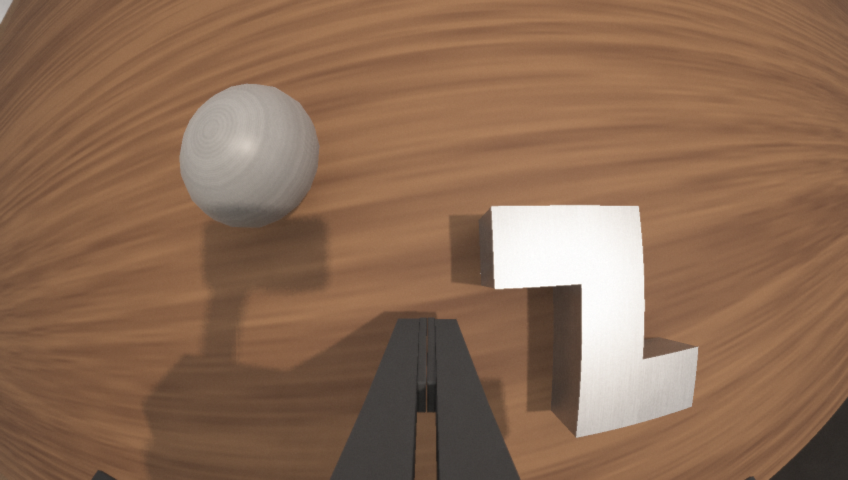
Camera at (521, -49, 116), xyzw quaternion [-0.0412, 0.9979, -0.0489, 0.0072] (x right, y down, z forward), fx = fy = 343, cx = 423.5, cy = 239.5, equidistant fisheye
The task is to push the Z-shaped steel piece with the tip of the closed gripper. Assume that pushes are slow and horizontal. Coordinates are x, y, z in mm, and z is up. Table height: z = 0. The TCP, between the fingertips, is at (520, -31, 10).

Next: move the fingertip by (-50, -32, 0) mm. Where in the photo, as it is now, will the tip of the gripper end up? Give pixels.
(583, 240)

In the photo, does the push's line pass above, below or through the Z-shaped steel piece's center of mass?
Above it

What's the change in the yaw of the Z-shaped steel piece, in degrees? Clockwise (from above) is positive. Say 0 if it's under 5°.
31
